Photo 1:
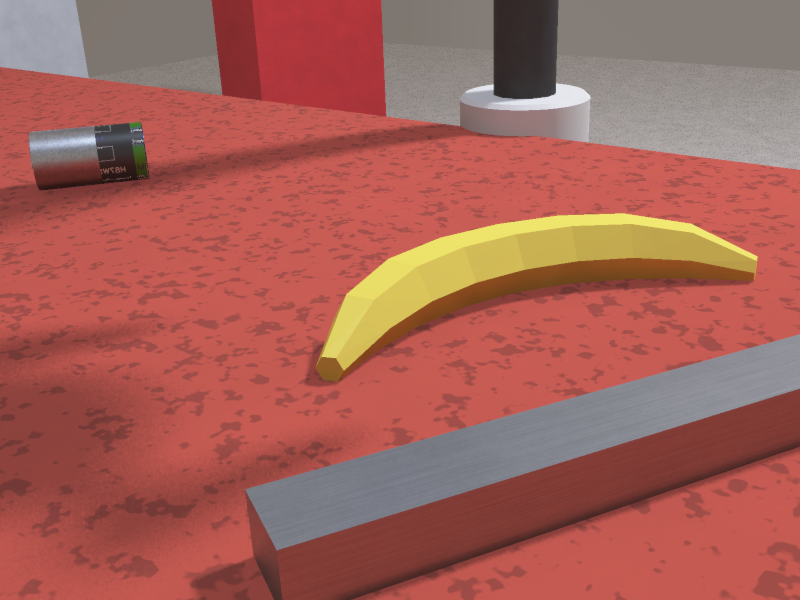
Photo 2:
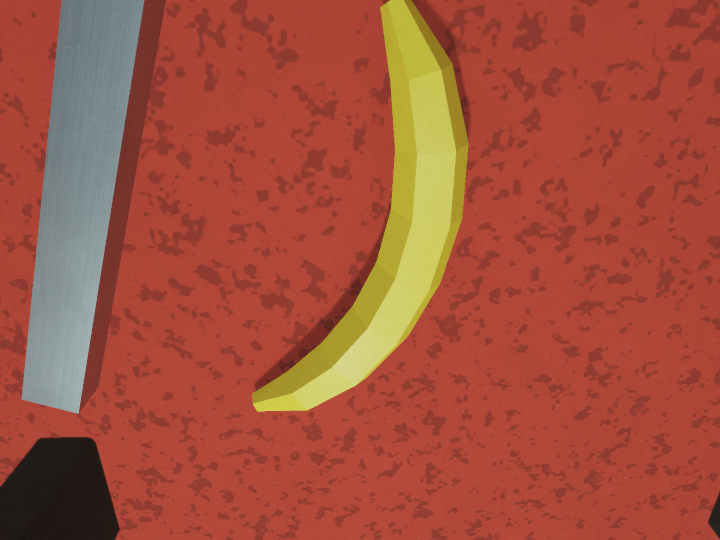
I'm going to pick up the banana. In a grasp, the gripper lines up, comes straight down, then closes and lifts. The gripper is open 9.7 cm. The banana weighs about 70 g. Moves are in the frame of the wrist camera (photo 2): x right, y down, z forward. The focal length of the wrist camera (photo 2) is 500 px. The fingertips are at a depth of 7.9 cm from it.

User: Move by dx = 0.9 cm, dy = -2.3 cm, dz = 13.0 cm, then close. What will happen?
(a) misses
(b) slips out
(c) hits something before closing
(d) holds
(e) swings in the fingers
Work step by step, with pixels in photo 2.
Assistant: Open fingertips: (288, 295) and (520, 294)
Their height above the table: 0.9 cm
Way in: clear.
The fingers overlap it by 1.6 cm from their tips.
Width at the pads: 3.7 cm
Once gripped, the pads press on it head-on.
Weight: about 70 g
Center of mass: (385, 263), 1.6 cm horizontally from the middle of where it's gripped
The pads can hold that.
Answer: d
